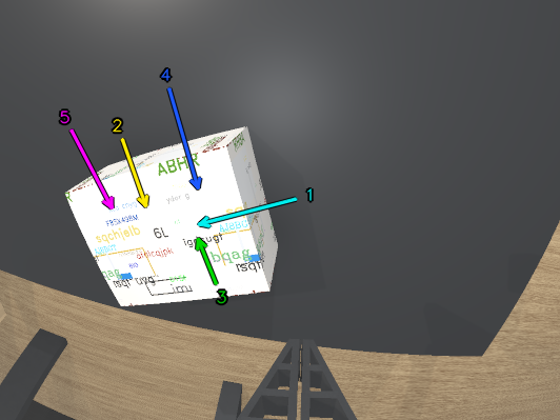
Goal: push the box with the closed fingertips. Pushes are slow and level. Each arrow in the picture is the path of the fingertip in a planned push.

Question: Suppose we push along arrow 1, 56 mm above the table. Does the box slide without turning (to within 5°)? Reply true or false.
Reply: true

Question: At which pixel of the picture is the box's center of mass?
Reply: (175, 221)
